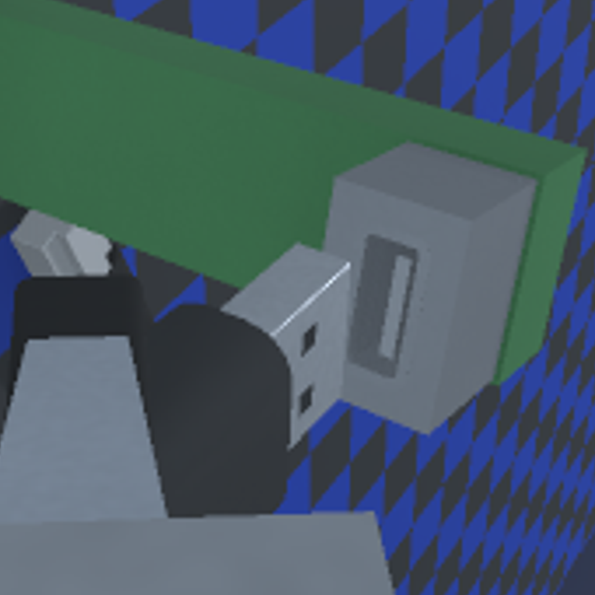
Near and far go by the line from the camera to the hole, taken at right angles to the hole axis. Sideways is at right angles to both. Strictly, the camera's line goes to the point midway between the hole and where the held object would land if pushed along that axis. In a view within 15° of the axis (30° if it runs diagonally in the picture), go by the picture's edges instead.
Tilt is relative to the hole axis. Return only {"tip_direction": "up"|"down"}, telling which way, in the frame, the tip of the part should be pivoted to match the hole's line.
{"tip_direction": "down"}
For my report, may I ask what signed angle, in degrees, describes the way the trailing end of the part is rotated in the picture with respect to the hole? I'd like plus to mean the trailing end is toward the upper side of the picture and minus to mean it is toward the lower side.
-7°
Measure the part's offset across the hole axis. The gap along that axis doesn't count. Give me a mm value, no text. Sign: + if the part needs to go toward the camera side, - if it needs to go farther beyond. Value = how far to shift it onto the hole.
-7.9
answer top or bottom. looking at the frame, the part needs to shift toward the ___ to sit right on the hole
bottom
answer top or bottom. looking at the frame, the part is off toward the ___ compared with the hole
top
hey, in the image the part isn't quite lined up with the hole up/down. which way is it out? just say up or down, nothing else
up
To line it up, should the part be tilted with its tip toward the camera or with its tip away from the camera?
Tilt it 9° with its tip away from the camera.
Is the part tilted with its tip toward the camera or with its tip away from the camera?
It's tilted 9° with its tip toward the camera.
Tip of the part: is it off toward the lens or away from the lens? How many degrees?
Toward the lens, 9°
